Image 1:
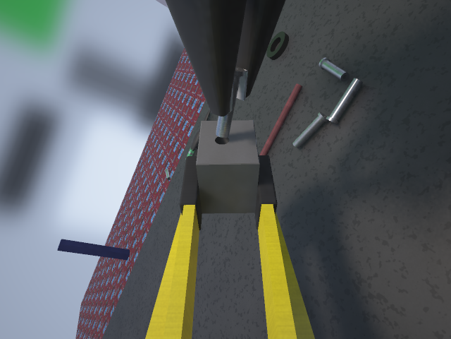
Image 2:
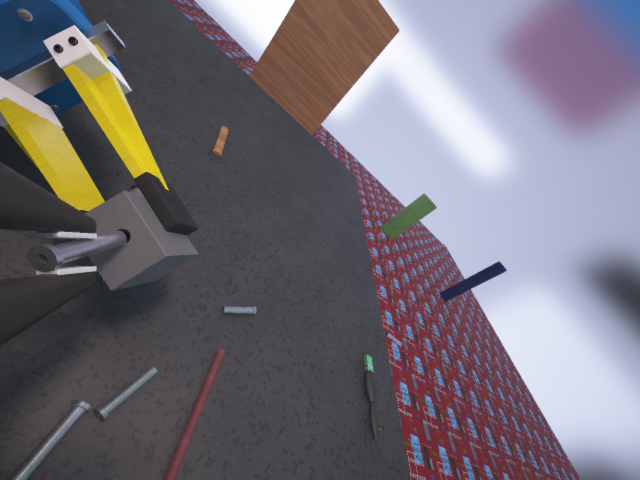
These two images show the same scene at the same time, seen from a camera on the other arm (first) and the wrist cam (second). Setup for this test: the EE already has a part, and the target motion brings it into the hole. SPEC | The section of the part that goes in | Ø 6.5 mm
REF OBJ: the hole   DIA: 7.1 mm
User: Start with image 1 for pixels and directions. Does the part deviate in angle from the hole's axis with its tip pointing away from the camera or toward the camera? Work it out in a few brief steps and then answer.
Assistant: Tip at (222, 134)
10 mm back along its center line: (225, 115)
If it were straight, that would be at (221, 116)
The difference has a component of 2.0 px away from the camera
At about 1.16 px/mm, that's 2.0 / 1.16 = 1.7 mm
Its rear end leans asin(1.7 / 10) = 10° that way, so its tip points toward the camera
Answer: toward

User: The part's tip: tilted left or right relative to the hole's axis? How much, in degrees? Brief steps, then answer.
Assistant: Tip at (222, 134)
10 mm back along its center line: (225, 115)
If it were straight, that would be at (221, 116)
The difference has a component of 4.2 px right
At about 2.16 px/mm, that's 4.2 / 2.16 = 1.9 mm
Its rear end leans asin(1.9 / 10) = 11° that way, so its tip points left
Answer: 11° left
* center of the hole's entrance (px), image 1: (222, 140)
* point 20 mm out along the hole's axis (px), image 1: (221, 103)
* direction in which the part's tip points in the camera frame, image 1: [-0.18, 0.83, 0.53]
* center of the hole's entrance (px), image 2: (122, 236)
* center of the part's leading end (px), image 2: (118, 238)
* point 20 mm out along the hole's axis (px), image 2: (83, 234)
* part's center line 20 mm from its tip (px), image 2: (75, 249)
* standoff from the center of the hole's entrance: 2.7 mm
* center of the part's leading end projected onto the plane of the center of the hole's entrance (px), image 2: (123, 238)
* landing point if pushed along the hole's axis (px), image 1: (222, 139)

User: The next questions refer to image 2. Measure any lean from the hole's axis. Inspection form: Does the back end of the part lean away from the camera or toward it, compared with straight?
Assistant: The back end leans 3° away from the camera.

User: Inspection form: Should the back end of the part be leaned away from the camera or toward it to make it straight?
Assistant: The back end should be leaned 3° toward the camera.
